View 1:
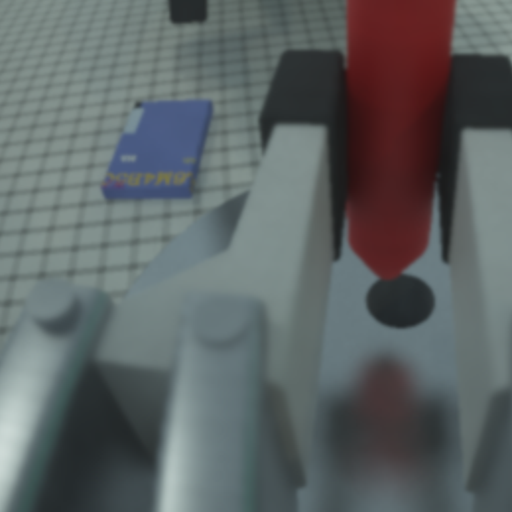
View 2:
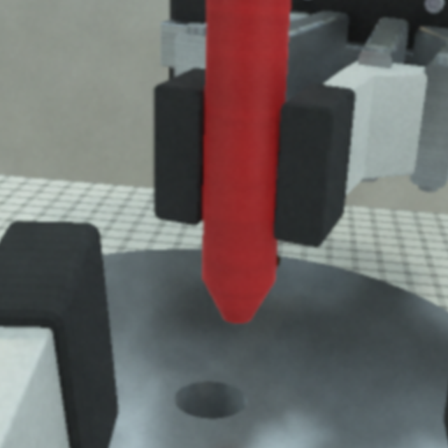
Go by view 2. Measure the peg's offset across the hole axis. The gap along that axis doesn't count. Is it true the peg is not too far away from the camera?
No

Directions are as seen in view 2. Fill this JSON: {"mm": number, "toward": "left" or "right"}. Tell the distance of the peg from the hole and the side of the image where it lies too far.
{"mm": 4.3, "toward": "right"}
